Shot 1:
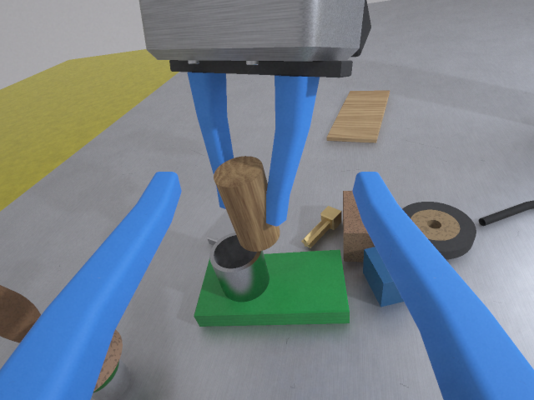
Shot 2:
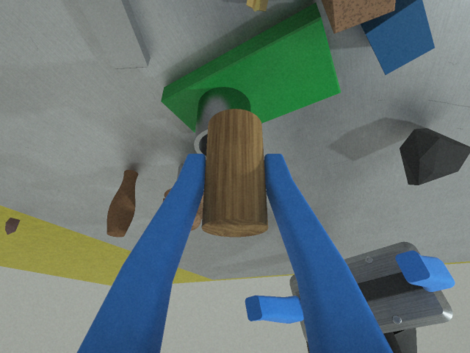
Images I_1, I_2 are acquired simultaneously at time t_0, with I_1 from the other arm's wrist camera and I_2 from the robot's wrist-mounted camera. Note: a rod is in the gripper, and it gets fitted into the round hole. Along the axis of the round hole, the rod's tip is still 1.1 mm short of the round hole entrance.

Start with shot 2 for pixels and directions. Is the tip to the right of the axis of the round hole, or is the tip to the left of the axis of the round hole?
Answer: Right
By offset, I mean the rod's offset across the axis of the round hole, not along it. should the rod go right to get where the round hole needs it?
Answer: no
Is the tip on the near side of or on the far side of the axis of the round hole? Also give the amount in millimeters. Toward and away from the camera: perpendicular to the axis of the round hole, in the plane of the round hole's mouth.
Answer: Near side, 16.9 mm
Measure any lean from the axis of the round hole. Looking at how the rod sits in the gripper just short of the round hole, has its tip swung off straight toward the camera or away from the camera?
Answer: Its tip has swung 4.0° toward the camera.
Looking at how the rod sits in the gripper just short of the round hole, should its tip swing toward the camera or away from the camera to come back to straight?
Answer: Its tip should swing 4.0° away from the camera.
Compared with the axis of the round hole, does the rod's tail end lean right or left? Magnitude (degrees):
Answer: Left, 0.1°
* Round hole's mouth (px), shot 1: [235, 250]
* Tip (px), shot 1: [259, 234]
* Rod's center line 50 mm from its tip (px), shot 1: [238, 171]
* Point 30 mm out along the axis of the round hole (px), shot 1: [223, 214]
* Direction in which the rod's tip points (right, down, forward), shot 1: [0.20, 0.73, 0.65]
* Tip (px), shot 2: [234, 127]
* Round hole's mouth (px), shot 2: [223, 147]
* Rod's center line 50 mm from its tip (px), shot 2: [234, 227]
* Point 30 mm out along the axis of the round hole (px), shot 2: [222, 195]
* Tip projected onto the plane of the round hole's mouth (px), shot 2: [234, 126]
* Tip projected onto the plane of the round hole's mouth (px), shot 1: [259, 235]
